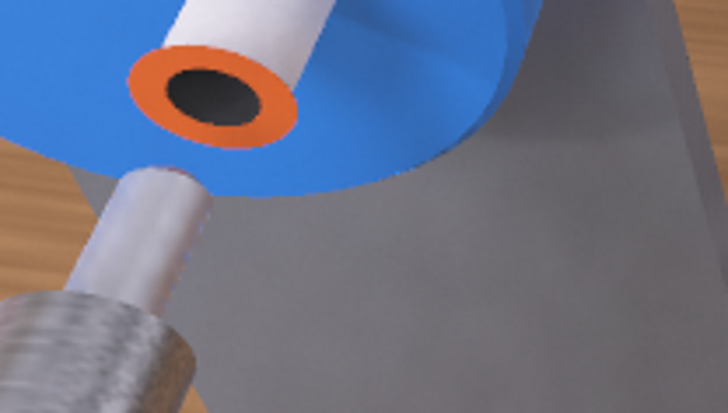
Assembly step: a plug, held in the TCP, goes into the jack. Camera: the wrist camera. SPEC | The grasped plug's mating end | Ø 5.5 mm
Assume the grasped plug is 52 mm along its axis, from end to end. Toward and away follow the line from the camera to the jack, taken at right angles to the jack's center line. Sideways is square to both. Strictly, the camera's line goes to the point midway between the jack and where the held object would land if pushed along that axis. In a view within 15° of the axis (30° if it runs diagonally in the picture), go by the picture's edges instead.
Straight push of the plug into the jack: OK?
Yes. It's lined up and straight, so push it straight in.
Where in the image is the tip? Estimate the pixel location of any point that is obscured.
(171, 185)
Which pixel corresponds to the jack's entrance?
(213, 97)
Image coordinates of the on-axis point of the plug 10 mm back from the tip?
(97, 333)
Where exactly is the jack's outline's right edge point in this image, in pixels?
(260, 113)
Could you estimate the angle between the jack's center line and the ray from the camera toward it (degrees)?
56.3
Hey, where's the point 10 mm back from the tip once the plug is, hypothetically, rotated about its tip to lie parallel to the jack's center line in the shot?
(97, 333)
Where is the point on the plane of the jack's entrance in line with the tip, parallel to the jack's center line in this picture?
(214, 98)
